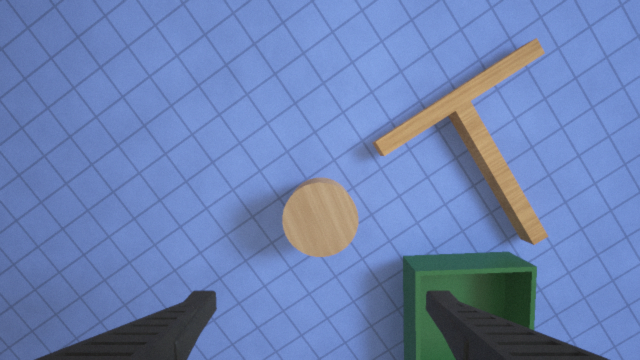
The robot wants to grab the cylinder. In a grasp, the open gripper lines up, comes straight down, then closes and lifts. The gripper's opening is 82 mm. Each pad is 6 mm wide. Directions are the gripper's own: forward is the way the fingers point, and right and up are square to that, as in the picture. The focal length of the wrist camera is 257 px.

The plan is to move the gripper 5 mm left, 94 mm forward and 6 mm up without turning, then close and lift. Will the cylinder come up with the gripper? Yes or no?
No

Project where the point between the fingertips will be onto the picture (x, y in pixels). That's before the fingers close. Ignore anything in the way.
[314, 222]
